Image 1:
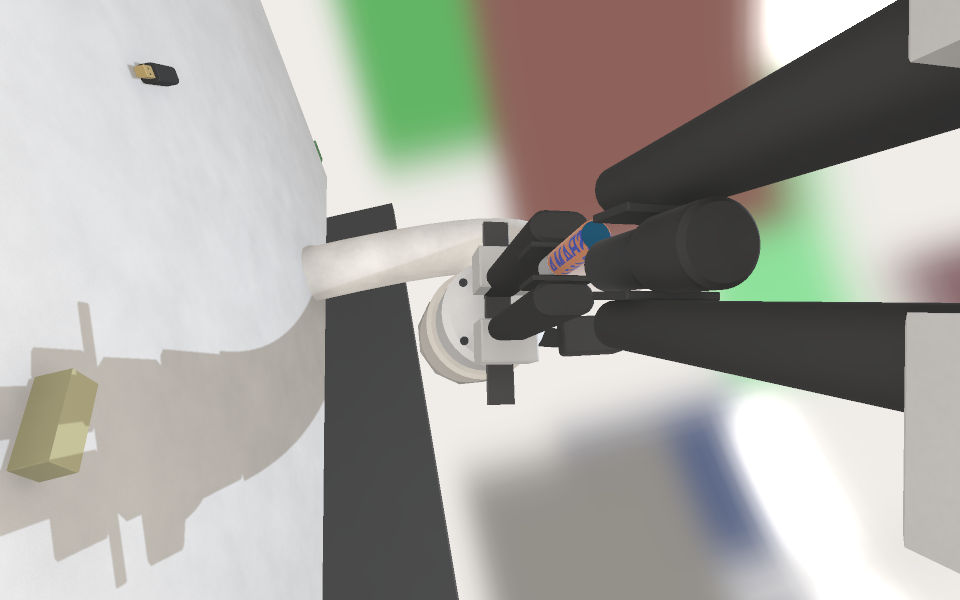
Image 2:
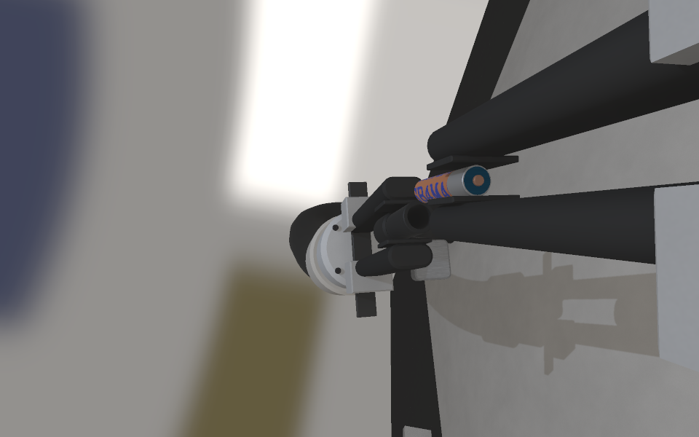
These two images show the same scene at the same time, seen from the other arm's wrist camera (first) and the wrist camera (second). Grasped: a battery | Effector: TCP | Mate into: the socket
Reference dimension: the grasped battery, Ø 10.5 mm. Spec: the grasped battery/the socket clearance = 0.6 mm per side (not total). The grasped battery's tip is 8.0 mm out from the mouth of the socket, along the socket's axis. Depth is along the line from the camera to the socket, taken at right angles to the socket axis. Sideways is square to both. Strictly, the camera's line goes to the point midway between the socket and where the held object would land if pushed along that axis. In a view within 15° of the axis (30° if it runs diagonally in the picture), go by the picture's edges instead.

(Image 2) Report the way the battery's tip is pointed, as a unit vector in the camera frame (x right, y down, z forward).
[-0.19, 0.01, 0.98]
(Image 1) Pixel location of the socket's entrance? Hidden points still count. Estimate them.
[608, 265]
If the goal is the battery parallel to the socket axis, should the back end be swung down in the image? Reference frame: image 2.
No
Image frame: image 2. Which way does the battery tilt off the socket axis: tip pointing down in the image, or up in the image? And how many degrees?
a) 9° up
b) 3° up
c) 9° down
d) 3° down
a
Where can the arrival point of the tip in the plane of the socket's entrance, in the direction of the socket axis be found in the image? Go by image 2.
[418, 195]
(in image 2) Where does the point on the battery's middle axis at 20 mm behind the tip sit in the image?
[445, 187]
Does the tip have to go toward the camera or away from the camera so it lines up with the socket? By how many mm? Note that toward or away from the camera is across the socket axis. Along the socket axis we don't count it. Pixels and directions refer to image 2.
5.0 mm toward
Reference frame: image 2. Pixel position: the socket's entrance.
[419, 216]
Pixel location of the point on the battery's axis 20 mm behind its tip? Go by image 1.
[572, 253]
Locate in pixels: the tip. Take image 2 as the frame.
[425, 191]
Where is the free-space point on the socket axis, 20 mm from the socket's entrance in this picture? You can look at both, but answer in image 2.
[437, 208]
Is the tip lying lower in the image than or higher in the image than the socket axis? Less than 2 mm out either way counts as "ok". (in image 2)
Higher
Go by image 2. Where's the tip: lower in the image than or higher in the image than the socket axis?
Higher
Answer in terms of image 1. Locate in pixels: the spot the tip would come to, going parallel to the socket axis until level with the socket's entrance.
[607, 231]
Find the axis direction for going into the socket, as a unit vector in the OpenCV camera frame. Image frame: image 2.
[-0.18, 0.17, 0.97]
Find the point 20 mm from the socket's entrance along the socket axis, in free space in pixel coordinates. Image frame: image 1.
[582, 270]
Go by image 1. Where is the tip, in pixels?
[595, 235]
